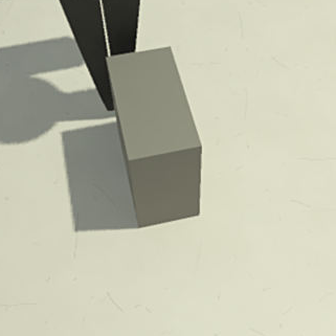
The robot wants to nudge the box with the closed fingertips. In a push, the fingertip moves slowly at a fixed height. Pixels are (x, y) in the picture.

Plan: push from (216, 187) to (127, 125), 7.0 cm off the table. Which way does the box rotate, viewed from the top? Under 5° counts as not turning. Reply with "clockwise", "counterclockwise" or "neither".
clockwise
